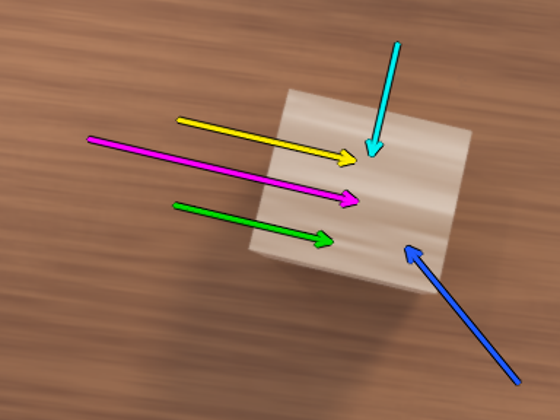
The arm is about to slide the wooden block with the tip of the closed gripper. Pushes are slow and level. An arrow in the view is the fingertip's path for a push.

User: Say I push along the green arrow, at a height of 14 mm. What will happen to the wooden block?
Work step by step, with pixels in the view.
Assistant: The push goes from (175, 205) to (329, 241).
In the view, it goes mostly right.
The center of mass is at (360, 199).
The push's line passes below the center of mass.
Pushing right, below the center of mass, turns it counterclockwise.
Answer: It slides, and turns counterclockwise by about 30° (seen from above).
